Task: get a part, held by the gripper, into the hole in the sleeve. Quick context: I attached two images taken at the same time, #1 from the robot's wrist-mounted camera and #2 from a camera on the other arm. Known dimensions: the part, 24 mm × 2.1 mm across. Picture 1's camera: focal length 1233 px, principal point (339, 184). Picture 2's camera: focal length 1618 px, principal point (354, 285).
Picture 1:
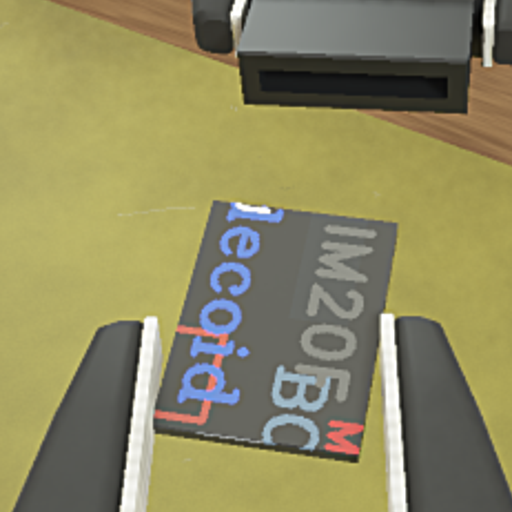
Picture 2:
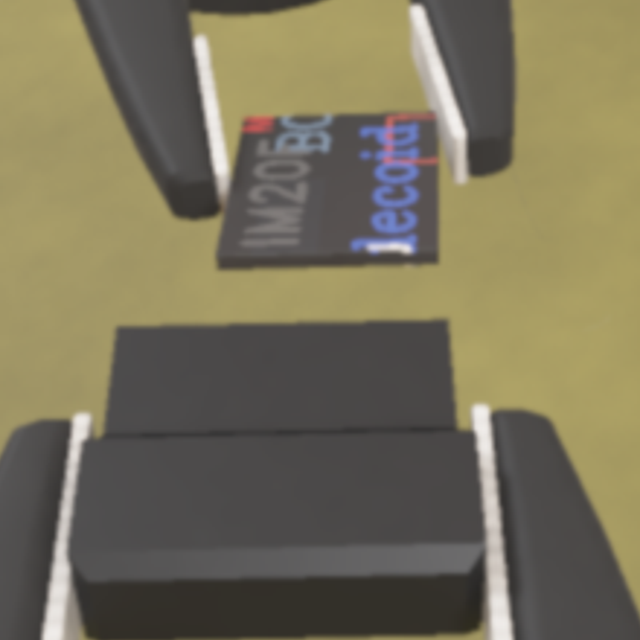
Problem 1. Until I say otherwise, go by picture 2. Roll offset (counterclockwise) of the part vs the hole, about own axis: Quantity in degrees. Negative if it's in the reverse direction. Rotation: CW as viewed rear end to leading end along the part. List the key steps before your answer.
Across its leading end, its midline runs from (215, 263) to (439, 257)
Matched to the hole, that would run from (215, 259) to (439, 262)
So it's rolled about 3° clockwise
So: -3

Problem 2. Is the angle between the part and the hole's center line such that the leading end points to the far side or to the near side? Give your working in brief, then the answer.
Leading end at (327, 260)
30 mm back along its center line: (340, 128)
If it were straight, that would be at (325, 90)
The difference has a component of 35.3 px to the far side
At about 6.54 px/mm, that's 35.3 / 6.54 = 5.4 mm
Its rear end leans asin(5.4 / 30) = 10° that way, so its leading end points to the near side
So: near side

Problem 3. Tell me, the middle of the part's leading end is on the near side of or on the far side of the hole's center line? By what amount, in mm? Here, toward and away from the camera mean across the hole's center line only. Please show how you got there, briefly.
Picture 2: leading end at (327, 260), hole at (284, 353)
Picture 1: leading end at (305, 215), hole at (352, 84)
Let g be the gap along the axis, d the offset away from picture 2's camera, and s the offset to the right in picture 2
s ≈ 4.2 mm
In picture 2 it looks 10.0 mm out along the axis: 0.72 g - 0.69 d + 0.01 s = 10.0
In picture 1 it looks 17.4 mm out along the axis: 0.62 g + 0.76 d + 0.17 s = 17.4
Solving: g = 19.6 mm, d = 6.0 mm
So: far side, 6.0 mm

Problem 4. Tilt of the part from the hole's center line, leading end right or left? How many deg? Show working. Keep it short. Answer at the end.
Leading end at (327, 260)
30 mm back along its center line: (340, 128)
If it were straight, that would be at (325, 90)
The difference has a component of 15.1 px right
At about 8.23 px/mm, that's 15.1 / 8.23 = 1.8 mm
Its rear end leans asin(1.8 / 30) = 3° that way, so its leading end points left
So: left, 3°

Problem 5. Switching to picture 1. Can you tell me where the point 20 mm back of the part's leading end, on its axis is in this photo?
(274, 351)

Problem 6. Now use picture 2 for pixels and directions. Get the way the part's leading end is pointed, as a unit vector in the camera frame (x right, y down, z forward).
[-0.04, 0.55, -0.83]

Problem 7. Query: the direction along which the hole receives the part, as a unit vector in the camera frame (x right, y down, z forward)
[0.02, 0.69, -0.72]

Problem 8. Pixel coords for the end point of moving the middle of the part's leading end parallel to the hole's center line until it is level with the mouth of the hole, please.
(328, 395)

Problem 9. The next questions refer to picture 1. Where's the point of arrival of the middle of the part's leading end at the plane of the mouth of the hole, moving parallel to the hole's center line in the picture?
(325, 118)

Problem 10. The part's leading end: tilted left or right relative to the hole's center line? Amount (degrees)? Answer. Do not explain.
right, 1°
